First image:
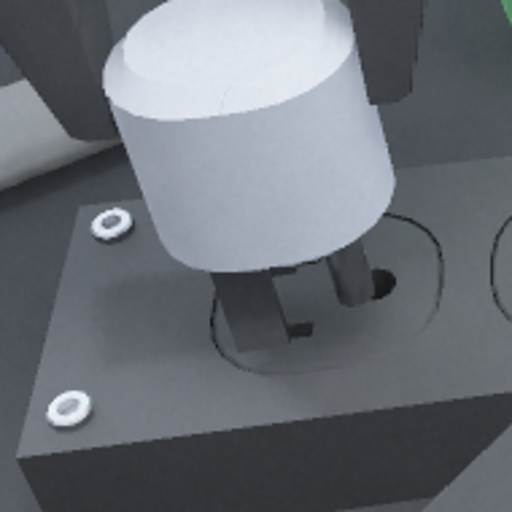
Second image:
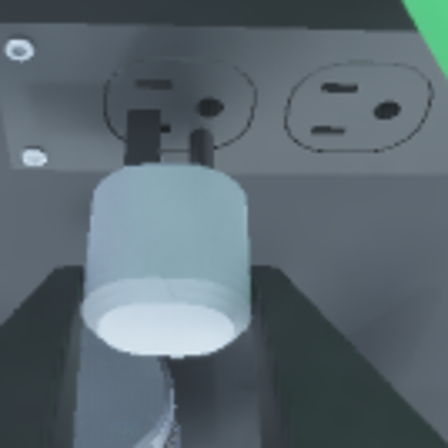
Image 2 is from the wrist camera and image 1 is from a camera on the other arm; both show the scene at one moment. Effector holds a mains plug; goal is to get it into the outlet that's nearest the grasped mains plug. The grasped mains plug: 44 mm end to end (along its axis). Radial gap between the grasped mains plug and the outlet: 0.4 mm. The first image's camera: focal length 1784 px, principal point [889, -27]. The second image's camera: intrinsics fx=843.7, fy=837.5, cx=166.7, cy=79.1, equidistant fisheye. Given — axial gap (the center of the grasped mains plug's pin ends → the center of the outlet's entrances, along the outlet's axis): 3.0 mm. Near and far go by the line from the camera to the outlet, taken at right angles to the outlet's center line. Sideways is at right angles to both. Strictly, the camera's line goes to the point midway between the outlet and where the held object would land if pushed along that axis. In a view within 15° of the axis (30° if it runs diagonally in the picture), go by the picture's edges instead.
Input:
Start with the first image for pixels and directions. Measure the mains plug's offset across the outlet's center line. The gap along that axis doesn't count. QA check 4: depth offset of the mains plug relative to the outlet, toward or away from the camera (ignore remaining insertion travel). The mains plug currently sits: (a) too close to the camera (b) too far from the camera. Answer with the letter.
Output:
a

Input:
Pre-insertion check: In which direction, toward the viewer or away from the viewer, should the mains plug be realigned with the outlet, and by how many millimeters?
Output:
Away from the viewer, 4.1 mm

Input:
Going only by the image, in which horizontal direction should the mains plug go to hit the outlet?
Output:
Rightward

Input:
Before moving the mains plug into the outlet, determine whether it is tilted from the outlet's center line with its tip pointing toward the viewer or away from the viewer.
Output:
toward

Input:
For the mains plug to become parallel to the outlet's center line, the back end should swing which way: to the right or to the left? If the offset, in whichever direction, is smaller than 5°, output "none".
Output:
none

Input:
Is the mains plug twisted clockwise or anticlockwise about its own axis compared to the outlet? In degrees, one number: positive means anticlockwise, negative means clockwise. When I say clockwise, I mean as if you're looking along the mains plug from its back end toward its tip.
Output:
+2
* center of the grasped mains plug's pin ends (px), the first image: [310, 303]
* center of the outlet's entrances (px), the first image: [328, 290]
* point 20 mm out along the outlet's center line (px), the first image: [298, 182]
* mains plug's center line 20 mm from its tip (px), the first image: [274, 188]
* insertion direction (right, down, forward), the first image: [0.00, 0.78, 0.62]
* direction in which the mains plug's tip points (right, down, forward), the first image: [0.03, 0.81, 0.59]
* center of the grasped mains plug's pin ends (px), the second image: [171, 134]
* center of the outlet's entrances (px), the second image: [179, 107]
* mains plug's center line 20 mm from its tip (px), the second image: [169, 214]
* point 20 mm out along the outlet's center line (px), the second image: [180, 189]
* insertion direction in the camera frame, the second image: [0.00, -0.72, 0.70]
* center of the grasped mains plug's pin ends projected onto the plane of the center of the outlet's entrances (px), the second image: [171, 123]
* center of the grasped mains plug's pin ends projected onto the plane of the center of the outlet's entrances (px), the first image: [315, 318]

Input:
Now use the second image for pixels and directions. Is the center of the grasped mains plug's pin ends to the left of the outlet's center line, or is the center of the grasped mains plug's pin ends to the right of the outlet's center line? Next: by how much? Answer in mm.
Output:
1.6 mm left

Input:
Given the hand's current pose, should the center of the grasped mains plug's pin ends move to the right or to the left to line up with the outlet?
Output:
right
